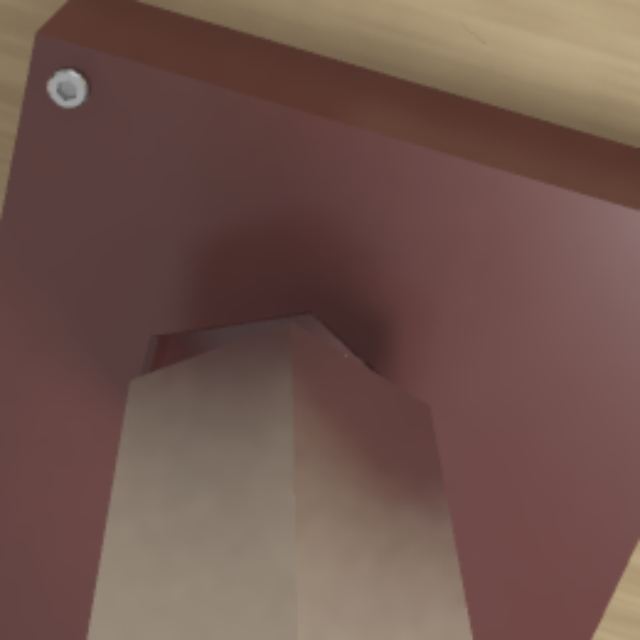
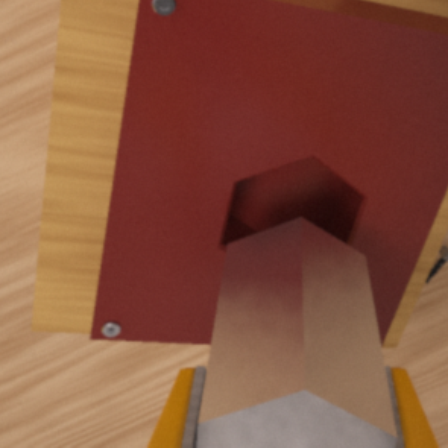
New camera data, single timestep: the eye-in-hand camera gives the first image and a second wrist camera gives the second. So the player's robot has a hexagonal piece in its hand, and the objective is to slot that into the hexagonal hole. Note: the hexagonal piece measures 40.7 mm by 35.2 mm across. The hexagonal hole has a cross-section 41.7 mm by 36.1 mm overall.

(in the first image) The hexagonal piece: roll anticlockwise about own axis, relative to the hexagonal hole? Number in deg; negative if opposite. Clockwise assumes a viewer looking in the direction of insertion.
8
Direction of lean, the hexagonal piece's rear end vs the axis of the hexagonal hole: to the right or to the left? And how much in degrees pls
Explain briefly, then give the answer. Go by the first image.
Leading end at (271, 461)
20 mm back along its center line: (271, 595)
If it were straight, that would be at (242, 587)
The difference has a component of 30.8 px to the right
At about 9.57 px/mm, that's 30.8 / 9.57 = 3.2 mm
Its rear end leans asin(3.2 / 20) = 9° that way, so its leading end points to the left
Answer: 9° right
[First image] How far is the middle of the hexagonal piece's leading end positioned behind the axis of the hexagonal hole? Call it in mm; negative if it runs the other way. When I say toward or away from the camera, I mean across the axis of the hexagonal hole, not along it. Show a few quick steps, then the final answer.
The first image: leading end at (271, 461), hexagonal hole at (270, 445)
The second image: leading end at (292, 281), hexagonal hole at (293, 222)
Let g be the gap along the axis, d the offset away from the first image's camera, and s the offset to the right in the first image
s ≈ 0.7 mm
In the first image it looks 1.8 mm out along the axis: 0.63 g + 0.77 d = 1.8
In the second image it looks 14.4 mm out along the axis: 0.64 g - 0.71 d - 0.29 s = 14.4
Solving: g = 13.3 mm, d = -8.6 mm
Answer: -8.6
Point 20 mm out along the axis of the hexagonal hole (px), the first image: (243, 555)
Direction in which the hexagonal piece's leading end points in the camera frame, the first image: [0.00, -0.39, 0.92]
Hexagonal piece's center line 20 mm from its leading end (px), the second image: (292, 343)
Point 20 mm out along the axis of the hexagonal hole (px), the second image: (306, 274)
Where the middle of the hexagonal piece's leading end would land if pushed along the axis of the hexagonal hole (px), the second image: (285, 246)
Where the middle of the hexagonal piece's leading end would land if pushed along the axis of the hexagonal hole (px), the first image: (287, 394)
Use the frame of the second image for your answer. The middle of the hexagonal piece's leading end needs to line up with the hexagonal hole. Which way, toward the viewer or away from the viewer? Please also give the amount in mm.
7.8 mm toward
